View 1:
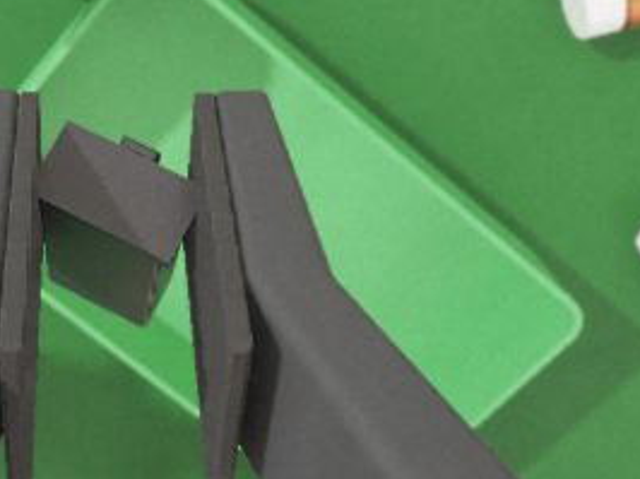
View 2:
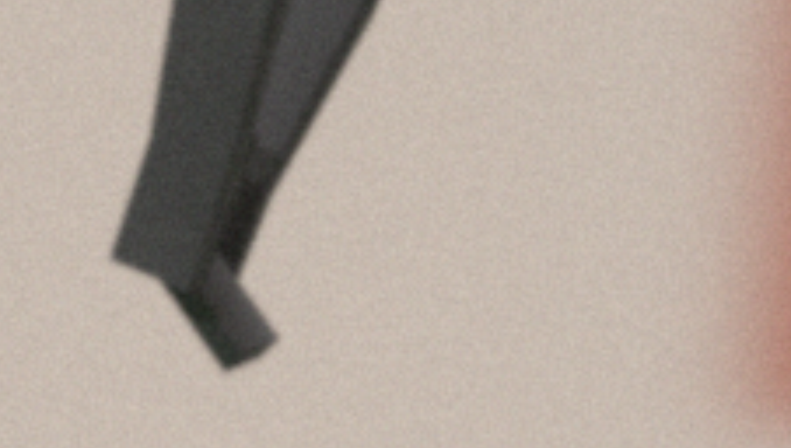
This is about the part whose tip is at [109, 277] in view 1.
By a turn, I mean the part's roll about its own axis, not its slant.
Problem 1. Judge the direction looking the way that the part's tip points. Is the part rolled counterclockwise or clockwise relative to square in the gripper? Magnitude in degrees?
28° clockwise
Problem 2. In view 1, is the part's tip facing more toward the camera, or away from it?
away
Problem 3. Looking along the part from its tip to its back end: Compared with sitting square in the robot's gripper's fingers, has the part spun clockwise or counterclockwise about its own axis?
counterclockwise
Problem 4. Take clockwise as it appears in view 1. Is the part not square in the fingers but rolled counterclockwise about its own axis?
no
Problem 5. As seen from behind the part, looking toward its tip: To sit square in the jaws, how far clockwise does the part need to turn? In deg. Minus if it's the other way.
-28
